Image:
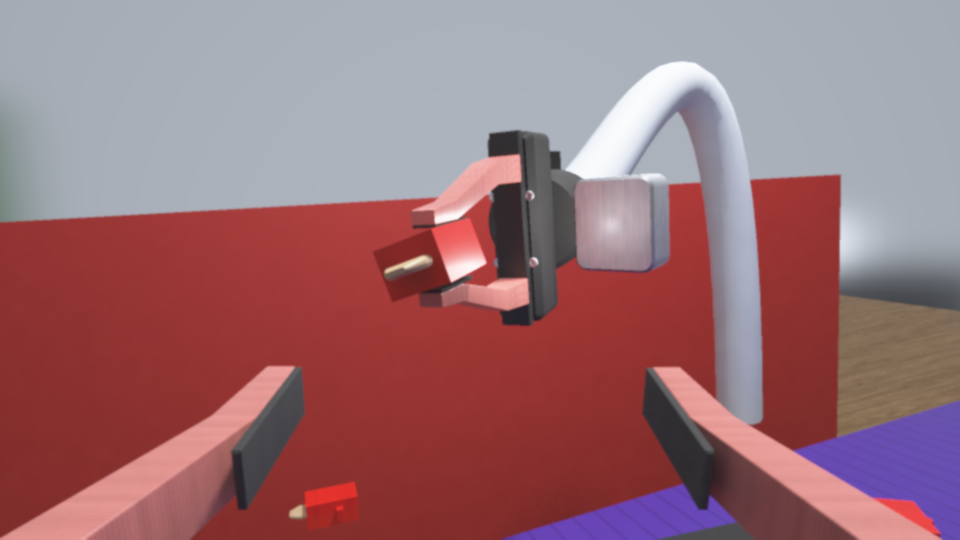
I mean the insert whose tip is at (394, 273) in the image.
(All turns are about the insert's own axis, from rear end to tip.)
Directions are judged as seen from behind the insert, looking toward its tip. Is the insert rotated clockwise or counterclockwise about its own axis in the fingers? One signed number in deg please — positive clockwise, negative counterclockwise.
17.1
